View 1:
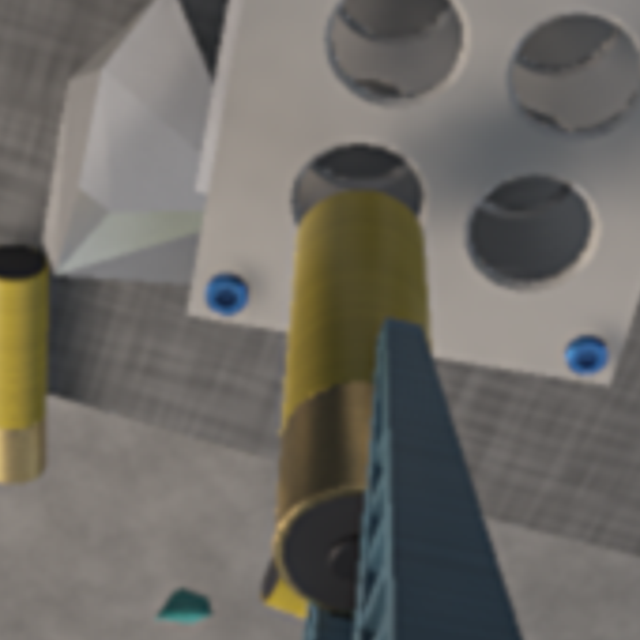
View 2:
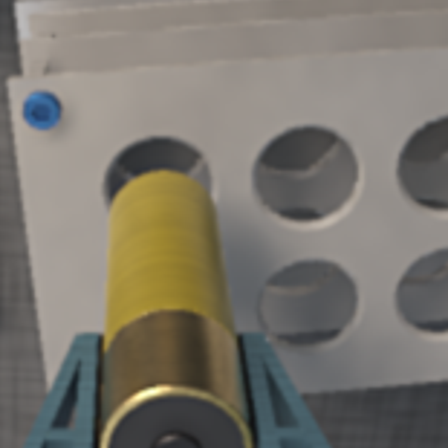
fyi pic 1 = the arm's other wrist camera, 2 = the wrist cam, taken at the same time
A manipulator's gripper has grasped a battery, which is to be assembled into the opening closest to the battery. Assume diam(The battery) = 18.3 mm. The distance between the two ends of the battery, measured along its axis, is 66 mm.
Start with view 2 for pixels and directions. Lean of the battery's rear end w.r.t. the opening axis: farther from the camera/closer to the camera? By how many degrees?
0°
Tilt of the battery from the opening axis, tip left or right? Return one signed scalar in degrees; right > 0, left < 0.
0
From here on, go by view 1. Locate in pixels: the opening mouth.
(360, 202)
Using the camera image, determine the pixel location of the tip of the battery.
(360, 245)
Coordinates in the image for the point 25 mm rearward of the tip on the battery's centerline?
(360, 344)
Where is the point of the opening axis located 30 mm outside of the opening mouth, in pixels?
(359, 312)
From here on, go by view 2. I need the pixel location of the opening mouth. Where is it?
(160, 189)
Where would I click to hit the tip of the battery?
(163, 220)
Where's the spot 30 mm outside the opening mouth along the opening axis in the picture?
(164, 267)
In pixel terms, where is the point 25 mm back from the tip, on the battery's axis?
(167, 292)
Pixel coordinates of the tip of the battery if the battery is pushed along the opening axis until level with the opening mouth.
(161, 189)
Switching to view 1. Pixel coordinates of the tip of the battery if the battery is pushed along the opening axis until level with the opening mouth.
(360, 201)
